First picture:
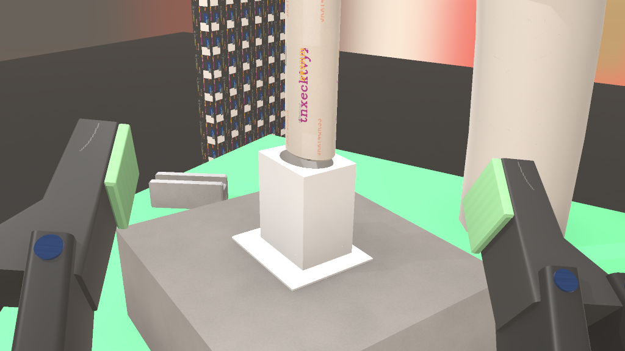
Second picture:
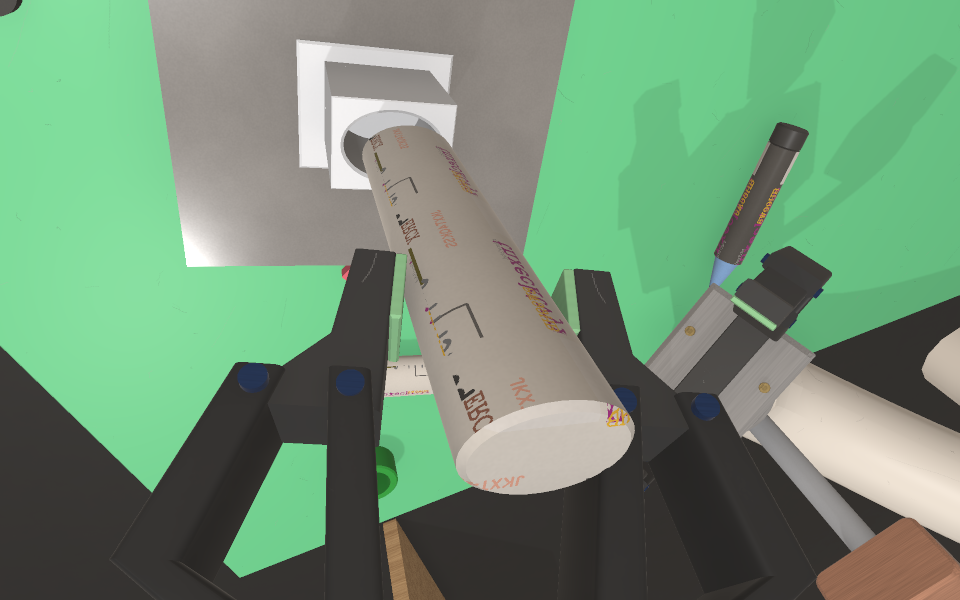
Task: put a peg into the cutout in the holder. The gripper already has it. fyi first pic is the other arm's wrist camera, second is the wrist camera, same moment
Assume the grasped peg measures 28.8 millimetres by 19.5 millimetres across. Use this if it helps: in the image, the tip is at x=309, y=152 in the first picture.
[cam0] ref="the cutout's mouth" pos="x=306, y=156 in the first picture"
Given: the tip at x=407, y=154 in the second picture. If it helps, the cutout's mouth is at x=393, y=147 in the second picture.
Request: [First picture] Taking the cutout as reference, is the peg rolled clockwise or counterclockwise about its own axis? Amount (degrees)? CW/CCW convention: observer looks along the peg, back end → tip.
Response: counterclockwise, 0.4 degrees
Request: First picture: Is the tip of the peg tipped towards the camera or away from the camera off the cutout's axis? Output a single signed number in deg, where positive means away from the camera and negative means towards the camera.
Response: 0.9
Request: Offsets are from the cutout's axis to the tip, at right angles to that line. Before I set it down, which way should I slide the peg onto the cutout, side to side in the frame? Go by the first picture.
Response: Left
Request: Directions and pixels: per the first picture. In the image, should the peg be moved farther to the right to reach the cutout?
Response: No
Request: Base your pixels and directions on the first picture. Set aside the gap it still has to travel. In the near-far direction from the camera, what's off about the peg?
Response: It's too near the camera.
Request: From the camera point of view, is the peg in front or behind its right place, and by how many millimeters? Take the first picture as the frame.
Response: In front, 3.7 mm
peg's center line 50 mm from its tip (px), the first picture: x=311, y=42
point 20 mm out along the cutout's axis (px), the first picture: x=306, y=115
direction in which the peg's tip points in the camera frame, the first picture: [-0.02, 0.91, 0.41]
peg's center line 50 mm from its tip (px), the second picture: x=442, y=226
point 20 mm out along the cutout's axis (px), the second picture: x=403, y=170
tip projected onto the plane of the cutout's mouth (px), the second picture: x=406, y=150
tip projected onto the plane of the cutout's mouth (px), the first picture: x=309, y=159
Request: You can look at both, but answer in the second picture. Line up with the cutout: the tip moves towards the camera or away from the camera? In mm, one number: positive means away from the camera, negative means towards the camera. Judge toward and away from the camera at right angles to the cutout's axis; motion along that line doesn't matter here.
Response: -2.5
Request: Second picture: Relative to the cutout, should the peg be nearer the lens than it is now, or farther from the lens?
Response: Nearer
